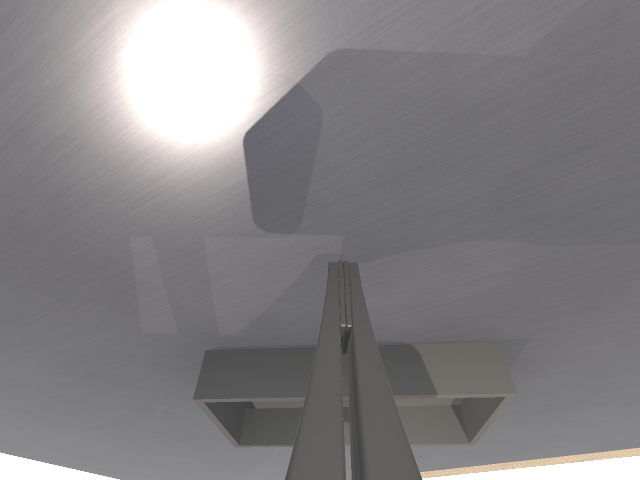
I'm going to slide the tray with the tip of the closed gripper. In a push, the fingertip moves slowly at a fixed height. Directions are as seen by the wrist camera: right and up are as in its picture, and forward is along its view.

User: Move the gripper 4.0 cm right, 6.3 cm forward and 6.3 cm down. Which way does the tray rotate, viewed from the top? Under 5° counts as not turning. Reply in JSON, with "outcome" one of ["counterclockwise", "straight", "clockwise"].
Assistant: {"outcome": "clockwise"}
